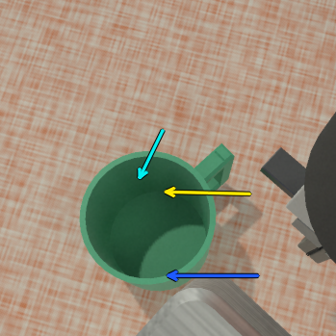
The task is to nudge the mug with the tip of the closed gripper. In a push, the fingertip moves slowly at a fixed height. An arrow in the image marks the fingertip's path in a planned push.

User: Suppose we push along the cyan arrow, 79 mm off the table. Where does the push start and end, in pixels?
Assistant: From (162, 130) to (139, 177)

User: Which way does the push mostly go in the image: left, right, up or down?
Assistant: down

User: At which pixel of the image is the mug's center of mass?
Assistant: (160, 224)

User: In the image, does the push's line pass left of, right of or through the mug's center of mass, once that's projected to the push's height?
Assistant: Left of it

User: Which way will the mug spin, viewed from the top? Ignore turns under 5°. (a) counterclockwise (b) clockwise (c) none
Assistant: a
